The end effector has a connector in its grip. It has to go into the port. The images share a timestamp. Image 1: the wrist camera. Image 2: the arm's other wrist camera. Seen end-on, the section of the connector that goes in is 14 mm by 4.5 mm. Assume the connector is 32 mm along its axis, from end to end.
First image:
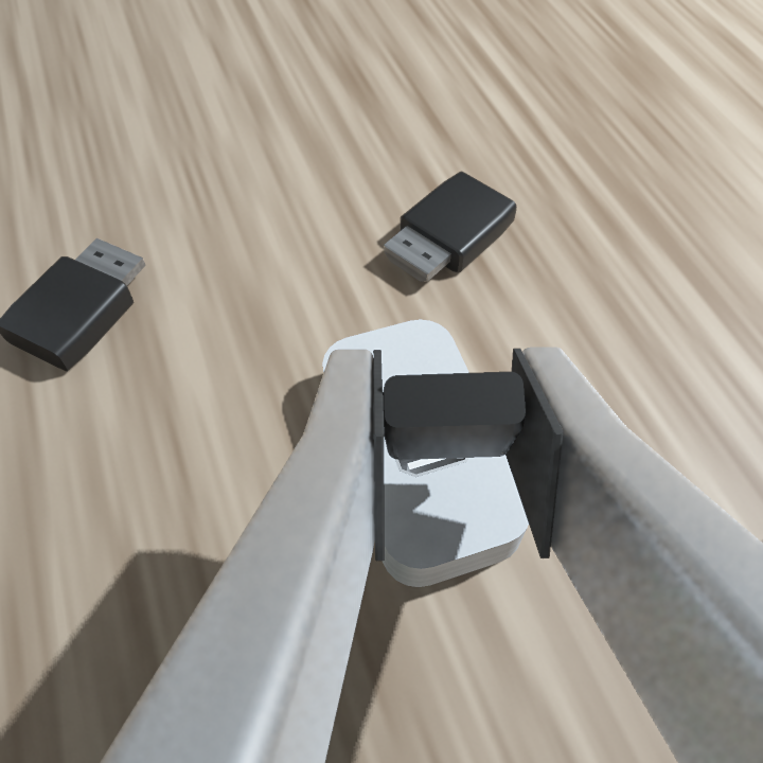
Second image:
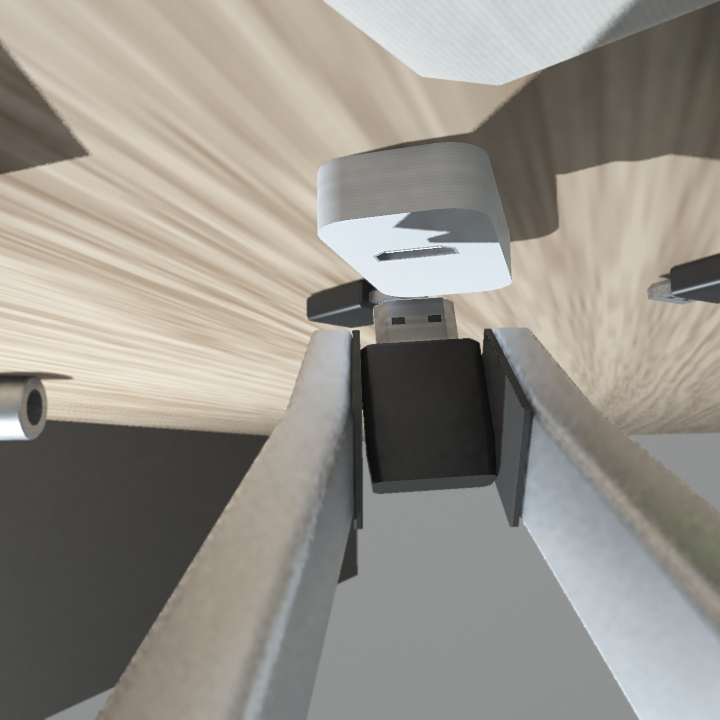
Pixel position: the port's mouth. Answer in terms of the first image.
[436, 456]
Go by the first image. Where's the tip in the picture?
[445, 446]
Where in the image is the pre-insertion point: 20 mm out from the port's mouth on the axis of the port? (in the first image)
[443, 402]
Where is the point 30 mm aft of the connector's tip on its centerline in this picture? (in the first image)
[453, 403]
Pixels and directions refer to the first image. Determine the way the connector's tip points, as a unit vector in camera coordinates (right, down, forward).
[0.05, 0.28, 0.96]
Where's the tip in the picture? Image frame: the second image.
[413, 304]
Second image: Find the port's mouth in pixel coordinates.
[414, 253]
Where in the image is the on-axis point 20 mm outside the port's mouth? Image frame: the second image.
[417, 361]
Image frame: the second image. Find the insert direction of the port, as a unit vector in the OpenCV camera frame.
[-0.01, -0.99, 0.15]
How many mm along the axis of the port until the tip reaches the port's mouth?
10.3 mm
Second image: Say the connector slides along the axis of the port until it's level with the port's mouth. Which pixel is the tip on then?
[411, 247]
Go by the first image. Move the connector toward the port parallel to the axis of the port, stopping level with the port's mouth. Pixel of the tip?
[441, 471]
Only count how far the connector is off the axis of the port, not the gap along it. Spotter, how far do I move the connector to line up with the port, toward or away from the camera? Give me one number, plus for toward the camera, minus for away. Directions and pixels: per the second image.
-3.3 mm
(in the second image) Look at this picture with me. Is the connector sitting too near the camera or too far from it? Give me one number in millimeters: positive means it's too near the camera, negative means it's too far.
+3.3 mm
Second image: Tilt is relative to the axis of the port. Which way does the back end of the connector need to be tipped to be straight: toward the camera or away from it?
The back end needs to be tipped away from the camera.
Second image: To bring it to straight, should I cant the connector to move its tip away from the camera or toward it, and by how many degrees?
Tip toward the camera, 16.1°
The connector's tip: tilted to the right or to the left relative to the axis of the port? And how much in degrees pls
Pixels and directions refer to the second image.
left, 4.5 degrees
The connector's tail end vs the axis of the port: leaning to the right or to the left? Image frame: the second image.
right
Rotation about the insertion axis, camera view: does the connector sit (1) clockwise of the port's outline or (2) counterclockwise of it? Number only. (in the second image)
1
